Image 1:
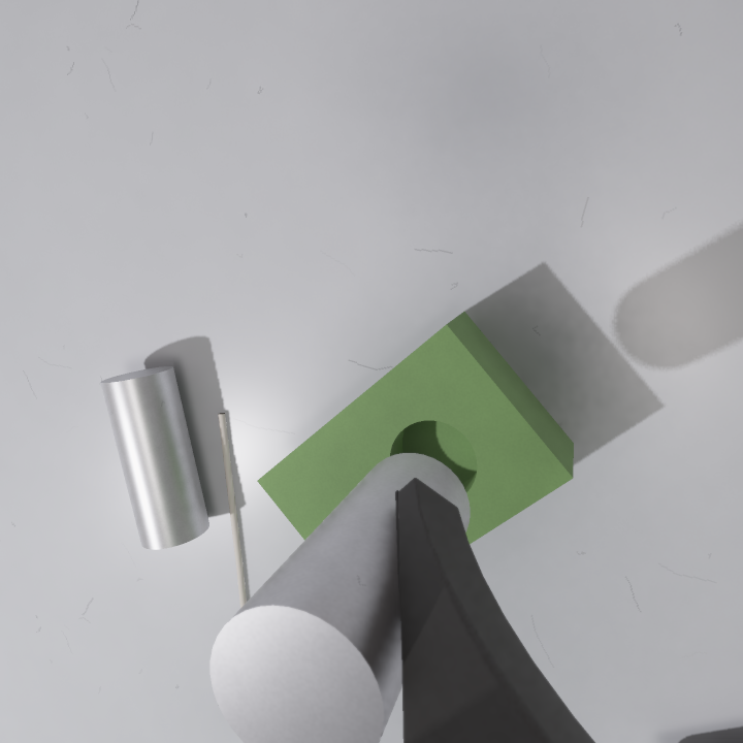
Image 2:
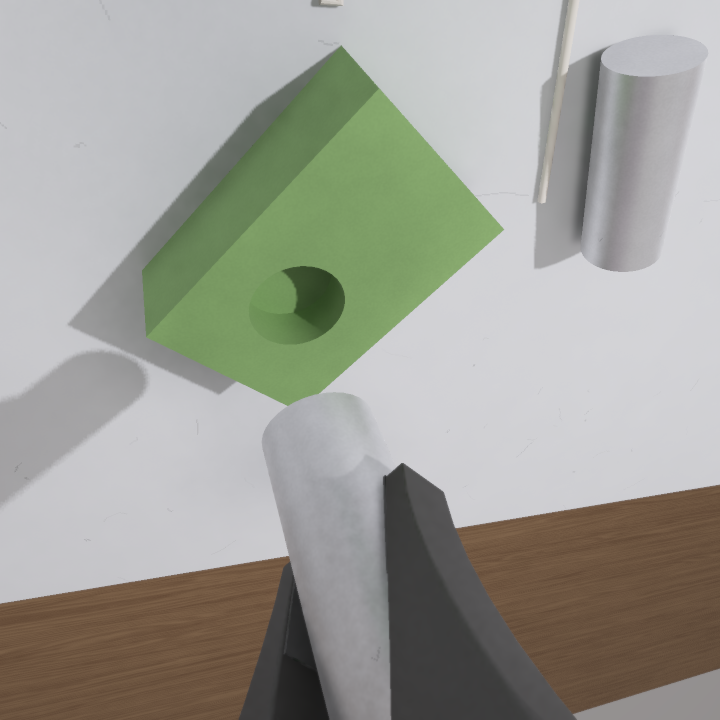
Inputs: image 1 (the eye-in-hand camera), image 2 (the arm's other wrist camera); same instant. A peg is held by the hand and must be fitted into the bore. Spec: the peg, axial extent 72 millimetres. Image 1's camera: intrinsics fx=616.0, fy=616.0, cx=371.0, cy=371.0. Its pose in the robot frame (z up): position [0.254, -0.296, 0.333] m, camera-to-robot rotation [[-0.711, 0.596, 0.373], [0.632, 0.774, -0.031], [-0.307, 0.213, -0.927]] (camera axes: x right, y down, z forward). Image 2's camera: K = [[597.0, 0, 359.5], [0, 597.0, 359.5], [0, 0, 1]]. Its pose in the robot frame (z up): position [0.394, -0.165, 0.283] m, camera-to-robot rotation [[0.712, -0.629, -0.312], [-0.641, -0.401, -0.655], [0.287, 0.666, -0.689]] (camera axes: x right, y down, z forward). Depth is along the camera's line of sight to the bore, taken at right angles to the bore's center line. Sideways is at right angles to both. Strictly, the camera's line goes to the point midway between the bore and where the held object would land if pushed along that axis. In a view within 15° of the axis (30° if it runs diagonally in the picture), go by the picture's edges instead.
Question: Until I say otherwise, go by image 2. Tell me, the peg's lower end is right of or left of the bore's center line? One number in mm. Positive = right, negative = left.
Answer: -5.6

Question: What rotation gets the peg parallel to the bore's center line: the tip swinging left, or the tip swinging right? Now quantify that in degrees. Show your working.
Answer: Tip at [318, 432]
50 mm back along its center line: [382, 621]
If it were straight, that would be at [379, 621]
The difference has a component of 3.3 px right
At about 5.05 px/mm, that's 3.3 / 5.05 = 0.7 mm
Its tail end leans asin(0.7 / 50) = 1° that way, so its tip points left
Answer: right, 1°

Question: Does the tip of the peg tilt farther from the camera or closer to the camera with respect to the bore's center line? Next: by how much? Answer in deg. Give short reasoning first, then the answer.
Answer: If it were straight, the peg would be seen about 52° from end-on
It's seen about 53° from end-on
Its tail end leans 53 - 52 = 1° farther from the camera, so its tip points closer to the camera
Answer: closer, 1°

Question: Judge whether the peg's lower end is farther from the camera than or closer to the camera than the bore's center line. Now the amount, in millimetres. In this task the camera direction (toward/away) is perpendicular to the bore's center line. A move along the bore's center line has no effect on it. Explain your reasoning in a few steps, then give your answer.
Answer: Image 2: tip at [318, 432], bore at [297, 307]
Image 1: tip at [414, 506], bore at [432, 463]
Let g be the gap along the axis, d the offset away from image 2's camera, and s the offset to the right in image 2
s ≈ -5.6 mm
In image 2 it looks 31.9 mm out along the axis: 0.64 g + 0.77 d + 0.02 s = 31.9
In image 1 it looks 12.2 mm out along the axis: 0.41 g - 0.73 d + 0.55 s = 12.2
Solving: g = 44.9 mm, d = 4.3 mm
Answer: farther, 4.3 mm
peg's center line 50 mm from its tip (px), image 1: [345, 612]
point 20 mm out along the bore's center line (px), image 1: [418, 486]
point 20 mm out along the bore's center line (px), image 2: [313, 350]
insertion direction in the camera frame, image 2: [-0.29, -0.67, 0.69]
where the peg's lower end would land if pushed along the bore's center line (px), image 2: [283, 323]
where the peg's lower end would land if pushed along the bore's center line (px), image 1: [447, 449]

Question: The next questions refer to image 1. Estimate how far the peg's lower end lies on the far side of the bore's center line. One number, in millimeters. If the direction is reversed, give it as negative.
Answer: -6.8
